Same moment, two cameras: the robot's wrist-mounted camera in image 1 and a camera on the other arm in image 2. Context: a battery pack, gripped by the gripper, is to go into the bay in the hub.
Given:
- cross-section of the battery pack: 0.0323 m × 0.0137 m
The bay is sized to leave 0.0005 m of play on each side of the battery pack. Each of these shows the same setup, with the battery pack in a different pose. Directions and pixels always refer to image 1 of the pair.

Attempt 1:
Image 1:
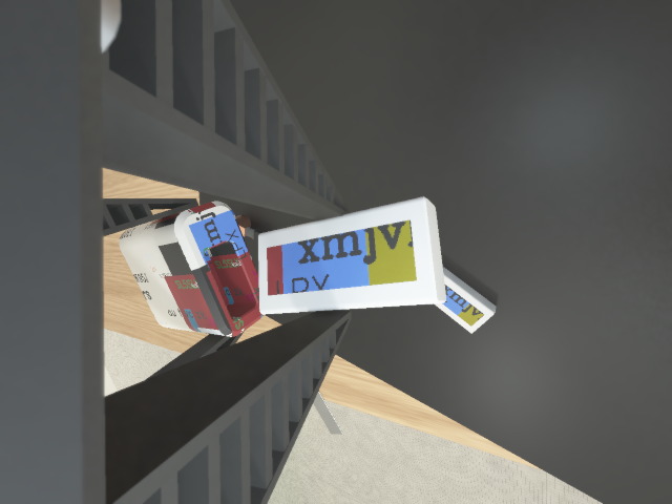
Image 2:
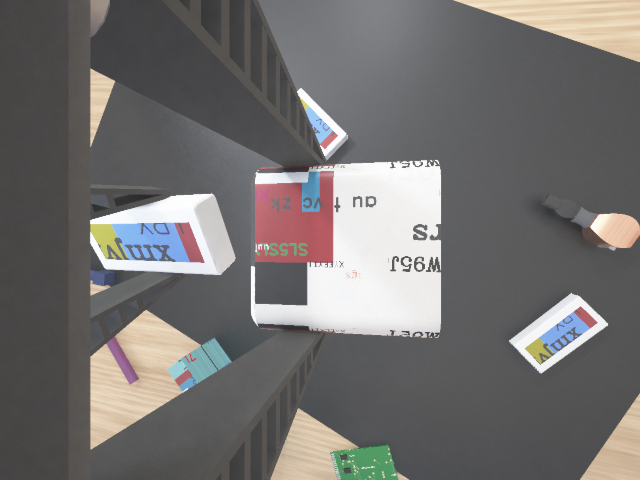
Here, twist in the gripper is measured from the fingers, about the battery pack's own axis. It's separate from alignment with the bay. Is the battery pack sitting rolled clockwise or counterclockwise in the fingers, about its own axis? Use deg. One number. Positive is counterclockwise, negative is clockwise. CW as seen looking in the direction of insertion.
-7
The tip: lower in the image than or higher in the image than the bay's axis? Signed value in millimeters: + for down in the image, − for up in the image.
-2
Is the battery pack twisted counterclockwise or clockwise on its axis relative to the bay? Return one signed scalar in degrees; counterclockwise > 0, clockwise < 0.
-29
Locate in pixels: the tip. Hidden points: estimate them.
(269, 273)
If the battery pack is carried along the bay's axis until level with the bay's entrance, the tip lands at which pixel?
(239, 275)
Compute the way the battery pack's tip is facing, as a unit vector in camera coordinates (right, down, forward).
[-0.86, 0.14, 0.49]
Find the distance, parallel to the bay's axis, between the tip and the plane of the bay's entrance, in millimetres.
21 mm

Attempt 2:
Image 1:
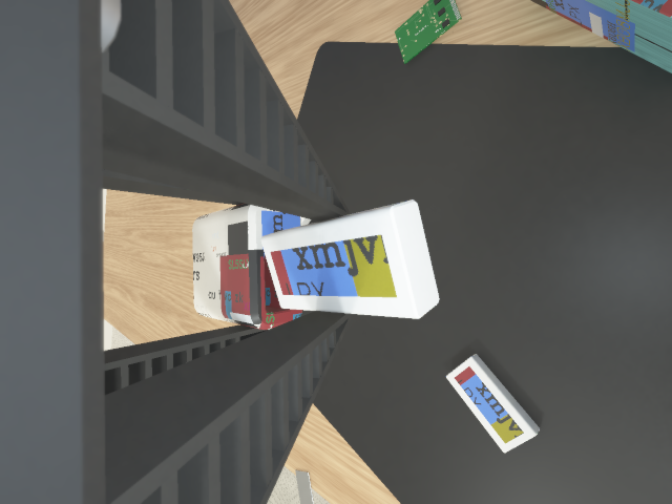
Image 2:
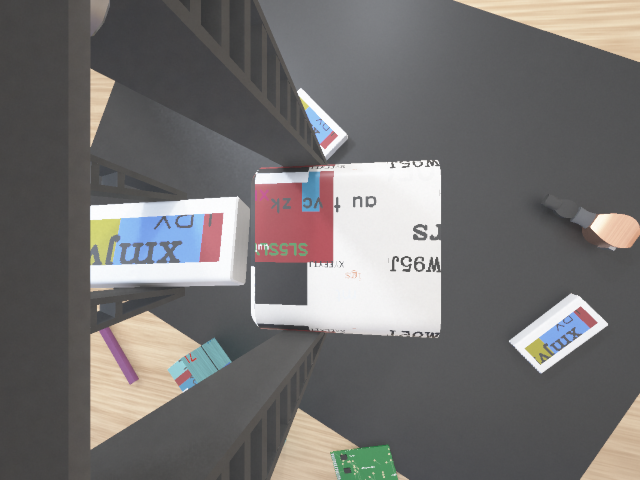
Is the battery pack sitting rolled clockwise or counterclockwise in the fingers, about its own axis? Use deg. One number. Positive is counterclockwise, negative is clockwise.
16
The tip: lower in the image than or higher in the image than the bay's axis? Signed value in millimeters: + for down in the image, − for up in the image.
-3
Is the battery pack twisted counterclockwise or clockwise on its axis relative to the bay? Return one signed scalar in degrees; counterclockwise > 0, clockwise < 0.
16
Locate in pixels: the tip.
(283, 268)
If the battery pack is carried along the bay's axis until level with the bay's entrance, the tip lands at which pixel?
(273, 269)
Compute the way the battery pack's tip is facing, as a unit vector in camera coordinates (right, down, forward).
[-0.68, 0.08, 0.73]
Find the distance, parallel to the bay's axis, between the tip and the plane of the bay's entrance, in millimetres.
7 mm

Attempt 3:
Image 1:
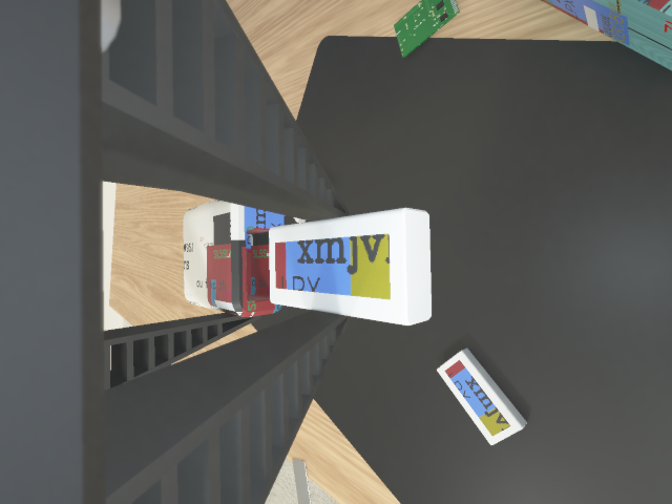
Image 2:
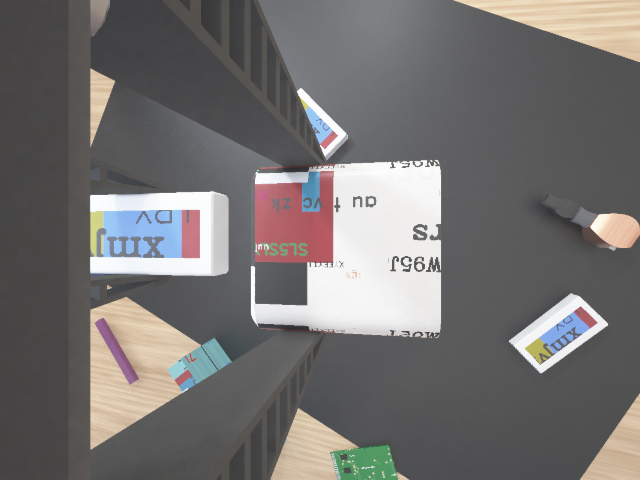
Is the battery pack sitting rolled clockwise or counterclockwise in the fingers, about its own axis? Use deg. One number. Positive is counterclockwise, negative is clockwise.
0
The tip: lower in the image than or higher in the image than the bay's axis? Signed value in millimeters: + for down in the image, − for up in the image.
0
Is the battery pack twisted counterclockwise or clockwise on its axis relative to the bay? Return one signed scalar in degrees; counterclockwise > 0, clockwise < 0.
0
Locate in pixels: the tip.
(282, 264)
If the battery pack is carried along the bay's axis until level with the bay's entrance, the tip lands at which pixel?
(261, 264)
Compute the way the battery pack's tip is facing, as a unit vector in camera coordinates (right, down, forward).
[-0.69, 0.02, 0.72]
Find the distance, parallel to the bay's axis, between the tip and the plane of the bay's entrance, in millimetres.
17 mm

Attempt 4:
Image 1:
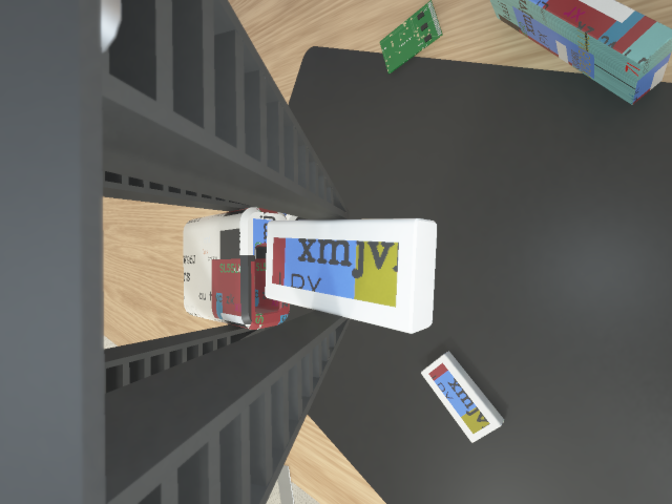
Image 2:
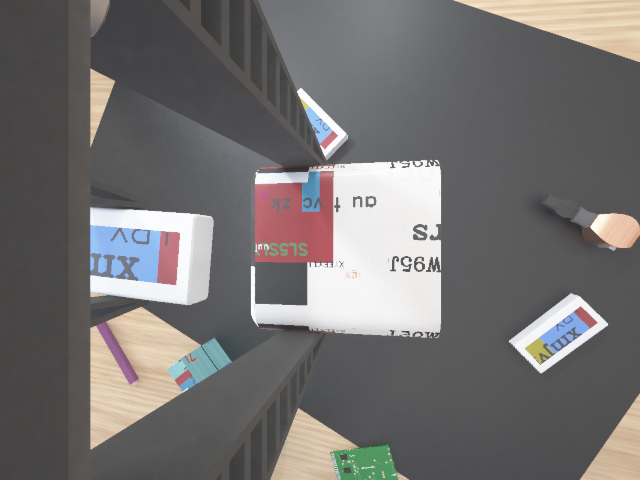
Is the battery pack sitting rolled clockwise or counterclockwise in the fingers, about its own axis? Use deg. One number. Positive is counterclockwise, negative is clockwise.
0
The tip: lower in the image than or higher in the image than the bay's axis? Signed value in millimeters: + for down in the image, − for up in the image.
-9
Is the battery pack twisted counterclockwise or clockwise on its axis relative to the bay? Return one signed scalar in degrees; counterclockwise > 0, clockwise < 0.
0
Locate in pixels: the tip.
(278, 259)
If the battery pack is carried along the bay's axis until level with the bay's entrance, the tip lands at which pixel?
(251, 259)
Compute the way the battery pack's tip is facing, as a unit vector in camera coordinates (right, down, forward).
[-0.74, -0.05, 0.67]
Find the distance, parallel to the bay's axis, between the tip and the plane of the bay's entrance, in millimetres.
20 mm

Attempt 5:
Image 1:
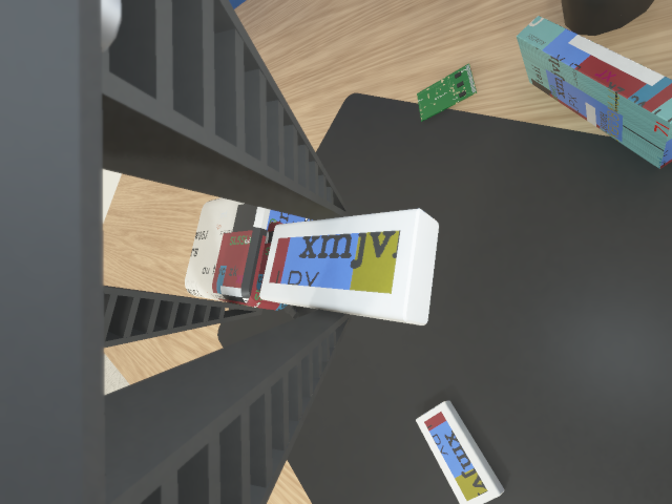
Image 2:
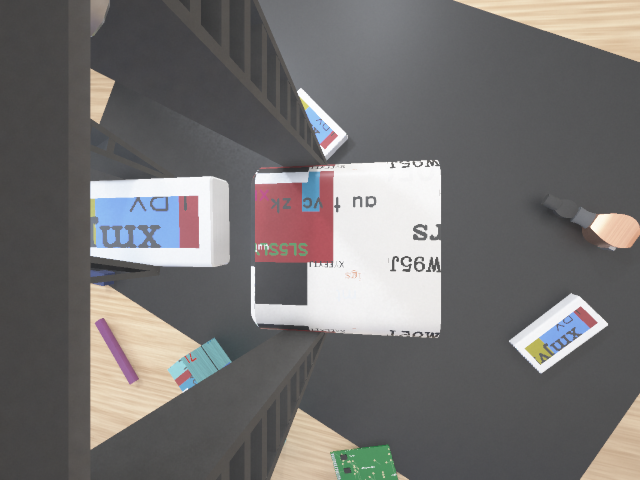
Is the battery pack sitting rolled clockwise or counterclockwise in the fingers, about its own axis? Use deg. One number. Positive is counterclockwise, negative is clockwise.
-16
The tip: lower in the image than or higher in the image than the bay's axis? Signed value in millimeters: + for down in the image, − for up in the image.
3
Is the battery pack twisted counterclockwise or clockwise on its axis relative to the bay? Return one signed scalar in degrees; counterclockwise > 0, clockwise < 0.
-2
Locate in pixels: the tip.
(279, 264)
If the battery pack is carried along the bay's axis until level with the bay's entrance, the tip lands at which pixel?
(261, 263)
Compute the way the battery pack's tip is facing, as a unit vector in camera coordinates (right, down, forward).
[-0.73, 0.01, 0.68]
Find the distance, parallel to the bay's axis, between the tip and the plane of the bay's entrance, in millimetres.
13 mm

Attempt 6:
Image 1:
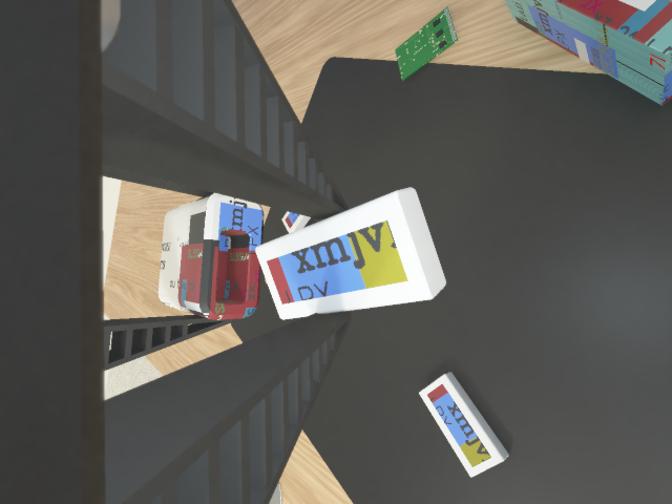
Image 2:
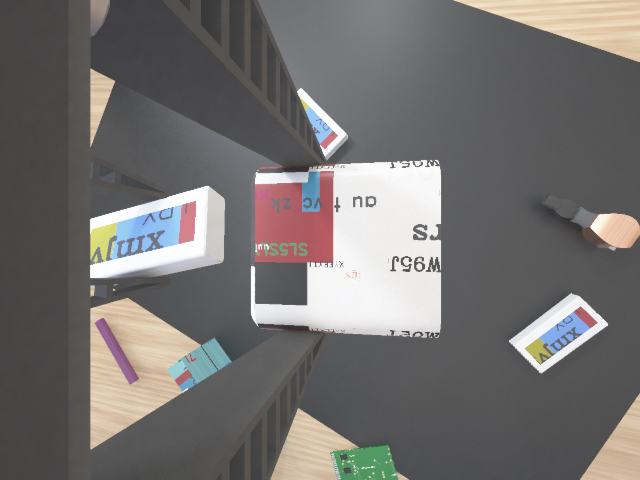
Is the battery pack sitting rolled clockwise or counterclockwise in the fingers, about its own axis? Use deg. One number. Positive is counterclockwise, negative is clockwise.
15
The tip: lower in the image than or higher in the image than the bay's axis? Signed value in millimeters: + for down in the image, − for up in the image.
5
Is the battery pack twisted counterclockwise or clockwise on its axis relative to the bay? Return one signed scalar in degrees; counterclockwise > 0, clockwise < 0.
21
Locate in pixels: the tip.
(279, 279)
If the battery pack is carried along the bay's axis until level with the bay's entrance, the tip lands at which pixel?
(250, 277)
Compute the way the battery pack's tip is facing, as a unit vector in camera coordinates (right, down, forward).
[-0.73, 0.22, 0.64]
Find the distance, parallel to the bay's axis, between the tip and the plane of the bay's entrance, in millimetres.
24 mm
